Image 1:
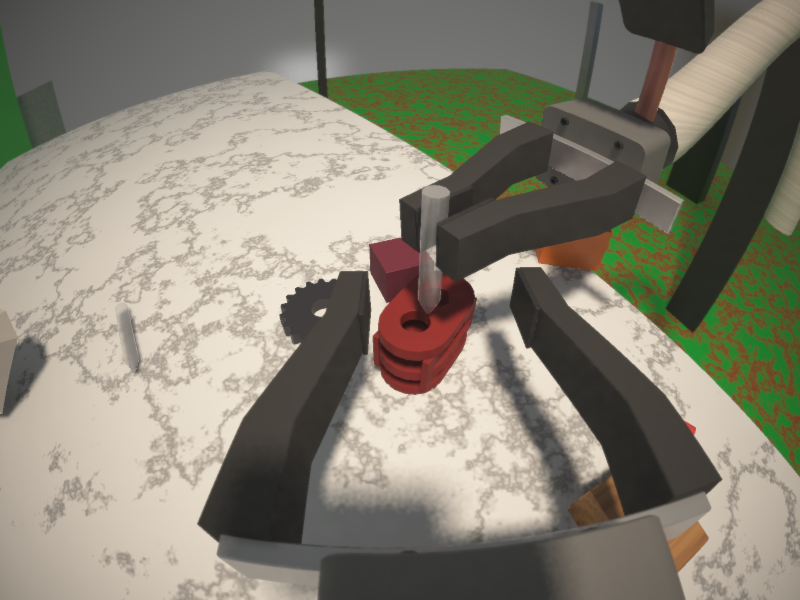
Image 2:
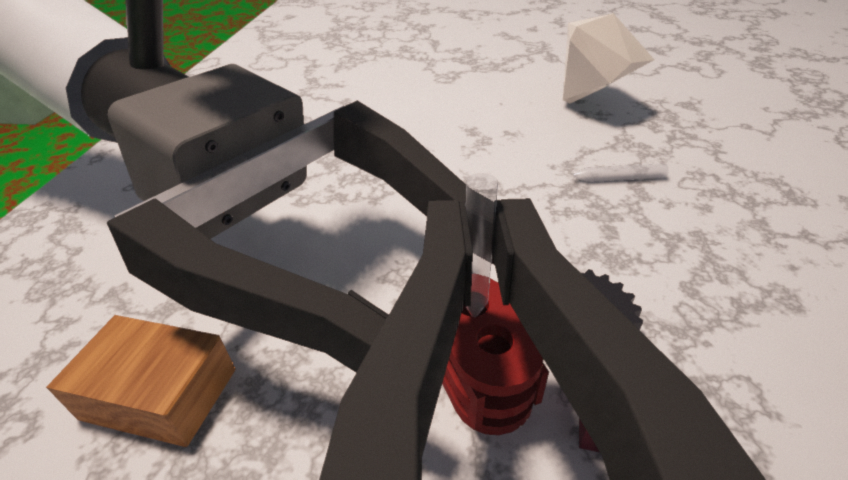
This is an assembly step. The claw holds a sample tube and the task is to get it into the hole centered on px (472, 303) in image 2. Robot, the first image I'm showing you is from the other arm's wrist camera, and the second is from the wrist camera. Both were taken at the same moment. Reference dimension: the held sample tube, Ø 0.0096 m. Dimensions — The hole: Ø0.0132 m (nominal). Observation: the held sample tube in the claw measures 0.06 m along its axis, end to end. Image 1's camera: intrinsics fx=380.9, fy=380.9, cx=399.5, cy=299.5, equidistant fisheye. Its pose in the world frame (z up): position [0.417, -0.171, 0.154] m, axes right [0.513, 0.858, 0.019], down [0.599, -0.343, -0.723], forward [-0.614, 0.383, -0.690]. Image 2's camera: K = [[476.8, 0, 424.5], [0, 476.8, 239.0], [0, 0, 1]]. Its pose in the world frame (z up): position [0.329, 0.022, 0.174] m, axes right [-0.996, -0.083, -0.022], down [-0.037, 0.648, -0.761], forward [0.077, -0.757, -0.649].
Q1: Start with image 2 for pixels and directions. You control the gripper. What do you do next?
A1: Shift the sample tube 7.0 mm to the far side. Then guide it straight in.
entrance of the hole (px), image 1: (415, 320)
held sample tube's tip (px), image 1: (428, 312)
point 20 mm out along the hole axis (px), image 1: (417, 286)
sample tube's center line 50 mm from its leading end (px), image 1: (434, 215)
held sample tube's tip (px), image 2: (474, 314)
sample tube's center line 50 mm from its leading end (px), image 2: (480, 207)
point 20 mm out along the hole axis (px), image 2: (474, 266)
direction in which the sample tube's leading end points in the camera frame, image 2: [0.02, 0.78, 0.63]
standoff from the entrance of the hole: 1.2 mm
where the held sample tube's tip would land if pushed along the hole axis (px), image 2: (474, 316)
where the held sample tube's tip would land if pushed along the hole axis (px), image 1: (427, 313)

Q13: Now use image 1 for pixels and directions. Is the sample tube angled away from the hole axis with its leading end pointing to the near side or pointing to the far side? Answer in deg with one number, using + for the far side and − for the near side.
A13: 1

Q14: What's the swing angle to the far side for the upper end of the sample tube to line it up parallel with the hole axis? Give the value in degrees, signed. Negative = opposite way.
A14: 1

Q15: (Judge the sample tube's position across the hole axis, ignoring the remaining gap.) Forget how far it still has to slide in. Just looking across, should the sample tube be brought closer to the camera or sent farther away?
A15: closer

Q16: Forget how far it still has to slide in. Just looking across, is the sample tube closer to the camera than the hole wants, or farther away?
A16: farther away
